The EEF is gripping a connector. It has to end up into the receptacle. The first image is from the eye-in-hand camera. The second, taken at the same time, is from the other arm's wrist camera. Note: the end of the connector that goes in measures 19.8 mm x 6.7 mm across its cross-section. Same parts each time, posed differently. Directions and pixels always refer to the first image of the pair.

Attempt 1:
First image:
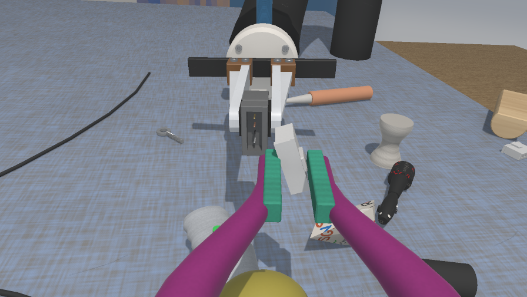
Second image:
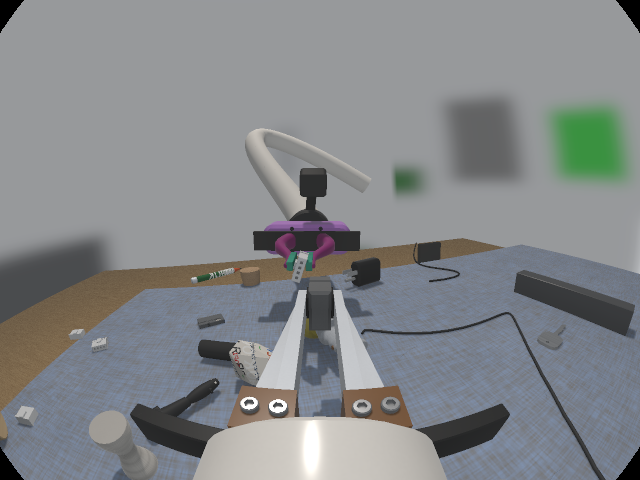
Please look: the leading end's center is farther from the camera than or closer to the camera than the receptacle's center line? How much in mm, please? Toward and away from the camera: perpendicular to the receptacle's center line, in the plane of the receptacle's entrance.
Closer, 7 mm
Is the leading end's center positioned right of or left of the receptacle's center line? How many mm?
Right, 16 mm
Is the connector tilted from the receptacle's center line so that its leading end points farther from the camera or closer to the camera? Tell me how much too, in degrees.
0°

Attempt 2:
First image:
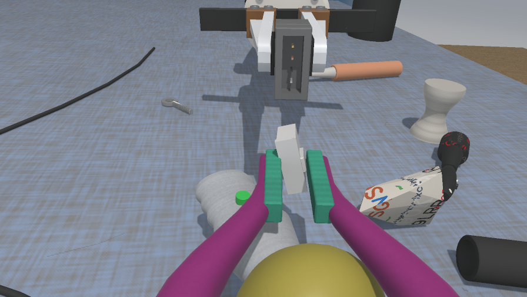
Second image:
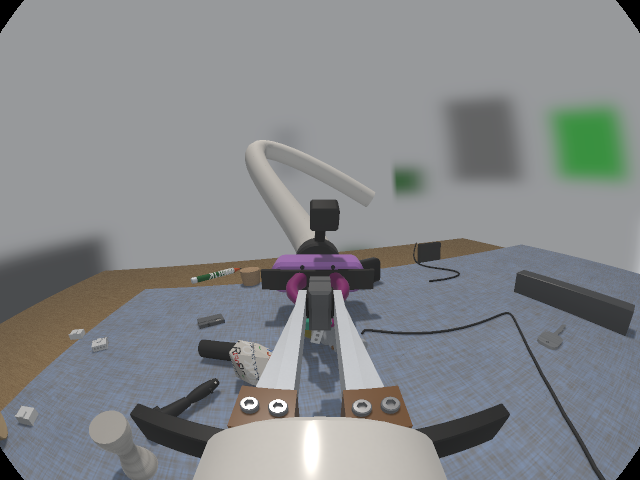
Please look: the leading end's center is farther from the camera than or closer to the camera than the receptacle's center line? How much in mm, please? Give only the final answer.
Farther, 31 mm
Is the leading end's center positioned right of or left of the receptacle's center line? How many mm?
Left, 3 mm
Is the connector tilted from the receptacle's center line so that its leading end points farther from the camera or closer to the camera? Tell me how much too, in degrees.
Farther, 2°

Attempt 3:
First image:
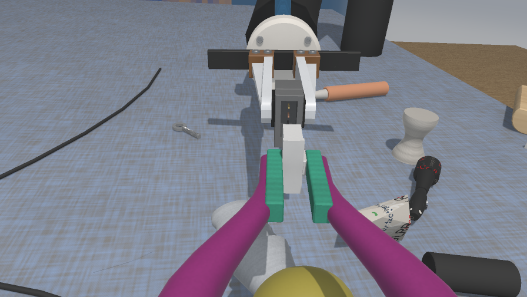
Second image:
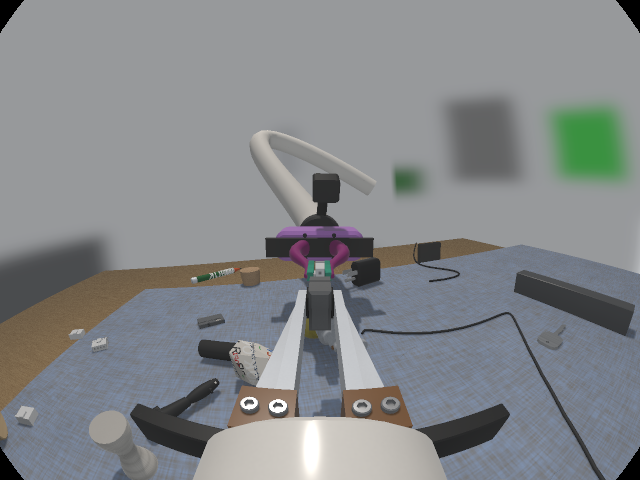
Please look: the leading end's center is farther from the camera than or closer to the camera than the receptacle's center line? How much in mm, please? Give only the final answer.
0 mm
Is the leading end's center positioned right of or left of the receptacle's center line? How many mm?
0 mm
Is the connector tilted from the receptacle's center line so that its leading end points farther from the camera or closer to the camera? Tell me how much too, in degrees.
0°

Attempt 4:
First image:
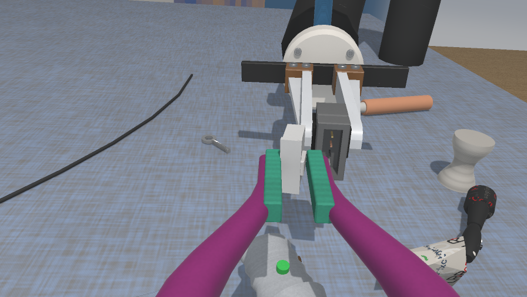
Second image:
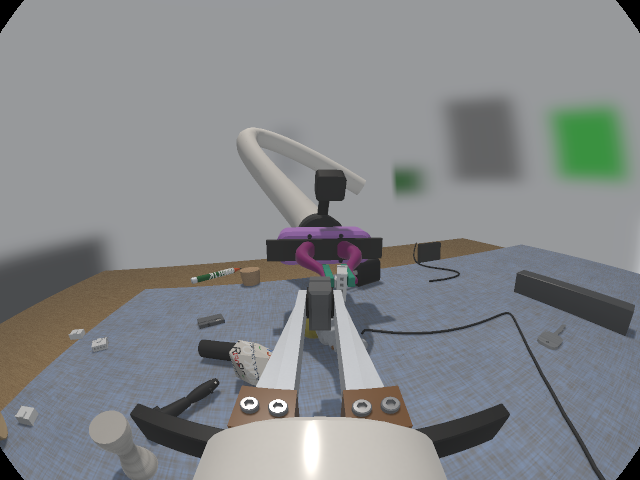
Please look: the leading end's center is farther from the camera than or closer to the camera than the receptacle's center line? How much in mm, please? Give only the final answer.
Closer, 4 mm
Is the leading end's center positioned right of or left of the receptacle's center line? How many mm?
Left, 14 mm
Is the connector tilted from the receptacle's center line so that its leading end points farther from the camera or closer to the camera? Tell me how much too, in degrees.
Farther, 1°

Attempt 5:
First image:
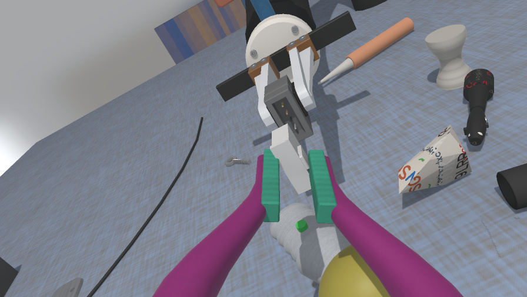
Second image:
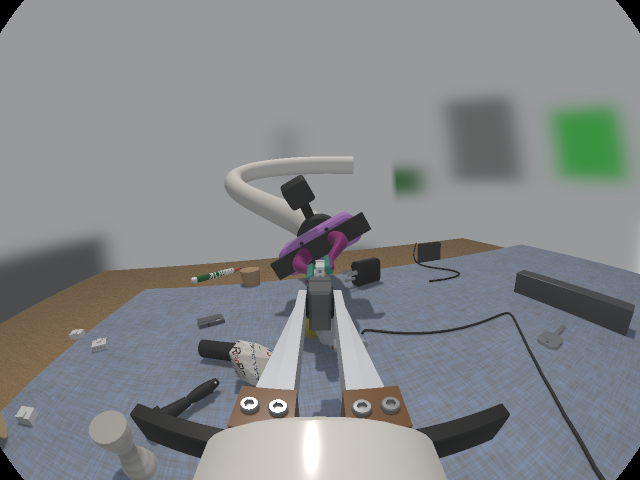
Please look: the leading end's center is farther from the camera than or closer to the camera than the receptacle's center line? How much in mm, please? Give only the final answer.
0 mm
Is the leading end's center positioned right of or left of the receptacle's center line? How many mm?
0 mm
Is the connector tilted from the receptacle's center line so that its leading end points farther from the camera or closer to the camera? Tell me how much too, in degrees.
0°
